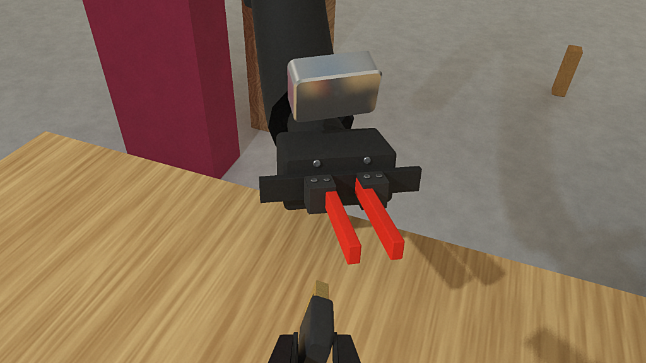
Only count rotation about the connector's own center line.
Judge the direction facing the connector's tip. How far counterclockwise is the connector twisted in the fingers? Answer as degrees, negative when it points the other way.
19
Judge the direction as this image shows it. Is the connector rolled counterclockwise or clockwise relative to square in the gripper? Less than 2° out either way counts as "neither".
Clockwise
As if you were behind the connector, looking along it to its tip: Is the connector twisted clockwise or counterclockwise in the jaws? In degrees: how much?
Clockwise, 19°
